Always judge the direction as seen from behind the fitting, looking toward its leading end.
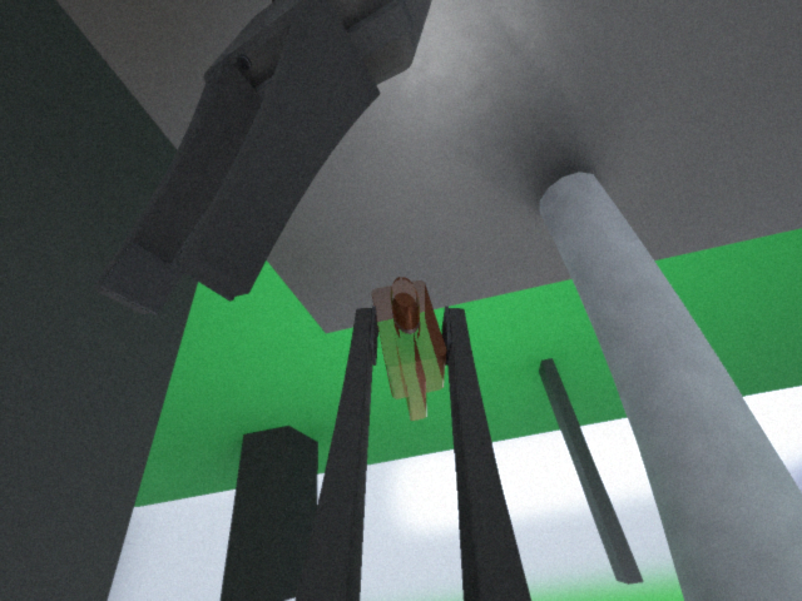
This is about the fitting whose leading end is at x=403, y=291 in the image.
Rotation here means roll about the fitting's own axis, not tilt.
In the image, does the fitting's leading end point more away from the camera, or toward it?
toward
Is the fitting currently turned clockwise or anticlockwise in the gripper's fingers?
clockwise
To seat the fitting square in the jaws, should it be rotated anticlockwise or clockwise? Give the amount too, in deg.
anticlockwise, 12°
